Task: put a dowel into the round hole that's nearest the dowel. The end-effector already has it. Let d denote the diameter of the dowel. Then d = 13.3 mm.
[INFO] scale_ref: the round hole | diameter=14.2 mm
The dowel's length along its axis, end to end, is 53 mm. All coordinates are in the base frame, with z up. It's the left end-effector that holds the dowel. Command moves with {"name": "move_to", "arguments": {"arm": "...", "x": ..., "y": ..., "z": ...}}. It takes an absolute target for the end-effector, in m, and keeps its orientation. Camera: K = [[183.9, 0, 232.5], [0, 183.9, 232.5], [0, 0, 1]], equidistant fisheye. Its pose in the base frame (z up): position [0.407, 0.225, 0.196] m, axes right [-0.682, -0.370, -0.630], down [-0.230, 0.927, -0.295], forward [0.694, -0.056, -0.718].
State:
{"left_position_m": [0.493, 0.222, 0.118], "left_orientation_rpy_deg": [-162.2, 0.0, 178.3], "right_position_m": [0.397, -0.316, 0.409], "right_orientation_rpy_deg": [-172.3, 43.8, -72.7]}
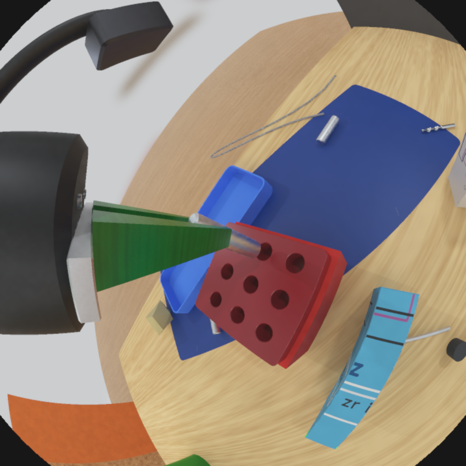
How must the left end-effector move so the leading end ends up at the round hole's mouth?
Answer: {"name": "move_to", "arguments": {"arm": "left", "x": 0.493, "y": 0.220, "z": 0.107}}
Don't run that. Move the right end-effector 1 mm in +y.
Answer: {"name": "move_to", "arguments": {"arm": "right", "x": 0.397, "y": -0.315, "z": 0.409}}
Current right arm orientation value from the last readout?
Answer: [-172.3, 43.8, -72.7]
